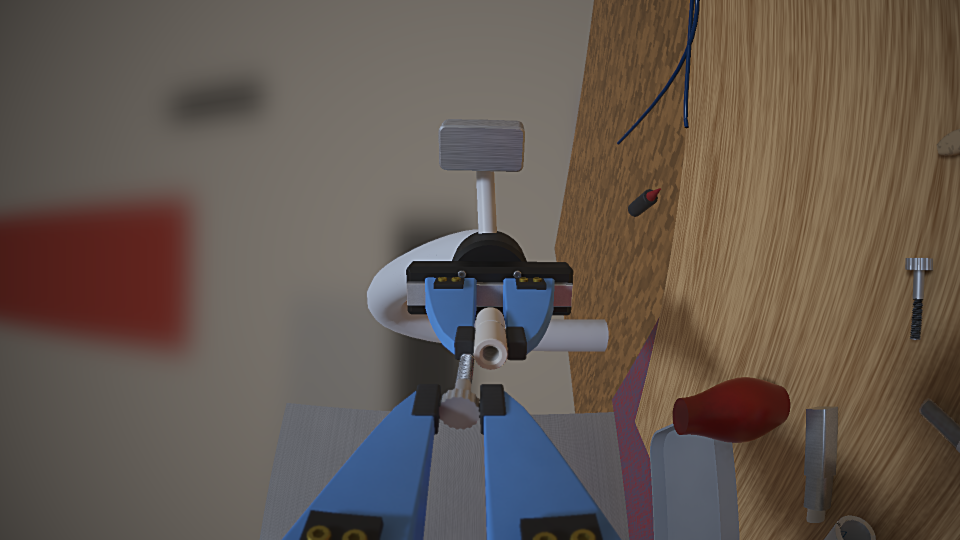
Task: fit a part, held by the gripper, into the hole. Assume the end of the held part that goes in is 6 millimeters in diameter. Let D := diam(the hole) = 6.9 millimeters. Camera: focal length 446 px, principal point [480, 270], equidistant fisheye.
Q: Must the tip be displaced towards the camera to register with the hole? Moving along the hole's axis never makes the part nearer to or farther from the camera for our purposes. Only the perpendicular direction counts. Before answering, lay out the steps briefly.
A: Tip at [467, 359], hole at [490, 354]
Gap along the axis ≈ 1.2 mm
Pushed straight in, it lands at [467, 358]
Its miss has a component of 4.6 px away from the camera
Scale that way ≈ 2.23 px/mm
Offset = 4.6 / 2.23 = 2.1 mm
Answer: Yes

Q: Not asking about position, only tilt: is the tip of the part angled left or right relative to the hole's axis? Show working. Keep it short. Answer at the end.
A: Tip at [467, 359]
30 mm back along its center line: [460, 403]
If it were straight, that would be at [463, 394]
The difference has a component of 3.0 px left
At about 2.89 px/mm, that's 3.0 / 2.89 = 1.0 mm
Its rear end leans asin(1.0 / 30) = 2° that way, so its tip points right
Answer: Right

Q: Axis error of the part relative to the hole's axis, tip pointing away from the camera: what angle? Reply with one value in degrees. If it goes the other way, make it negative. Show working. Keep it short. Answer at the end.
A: If it were straight, the part would be seen about 24° from end-on
It's seen about 32° from end-on
Its rear end leans 32 - 24 = 8° away from the camera, so its tip points towards the camera
Answer: -8

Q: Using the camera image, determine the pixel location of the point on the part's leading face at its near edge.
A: [467, 353]

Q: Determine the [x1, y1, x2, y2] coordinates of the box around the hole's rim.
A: [482, 347, 499, 362]

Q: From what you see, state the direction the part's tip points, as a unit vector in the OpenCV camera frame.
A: [0.06, -0.34, 0.94]

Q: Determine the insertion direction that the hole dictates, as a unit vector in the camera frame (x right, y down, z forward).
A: [0.02, -0.22, 0.98]

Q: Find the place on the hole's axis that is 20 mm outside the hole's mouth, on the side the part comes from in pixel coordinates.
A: [491, 376]

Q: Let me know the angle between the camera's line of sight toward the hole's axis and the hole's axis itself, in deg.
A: 24 degrees

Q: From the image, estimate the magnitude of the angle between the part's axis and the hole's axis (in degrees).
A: 8 degrees
